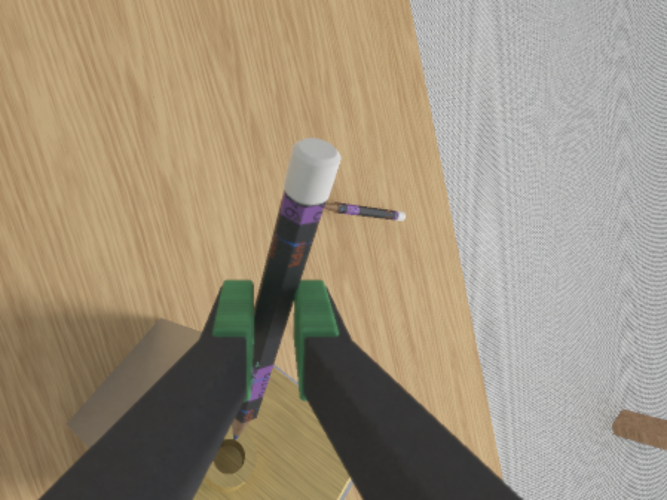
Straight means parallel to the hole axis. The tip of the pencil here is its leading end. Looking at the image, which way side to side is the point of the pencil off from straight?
Left

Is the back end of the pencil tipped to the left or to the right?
right

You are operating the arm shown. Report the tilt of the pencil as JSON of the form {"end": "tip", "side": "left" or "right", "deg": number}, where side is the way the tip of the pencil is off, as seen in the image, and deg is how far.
{"end": "tip", "side": "left", "deg": 6}

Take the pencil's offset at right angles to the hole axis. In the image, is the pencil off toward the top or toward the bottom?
Top

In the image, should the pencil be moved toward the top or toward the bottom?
Bottom

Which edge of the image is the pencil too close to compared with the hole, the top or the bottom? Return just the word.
top

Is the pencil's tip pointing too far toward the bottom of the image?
Yes
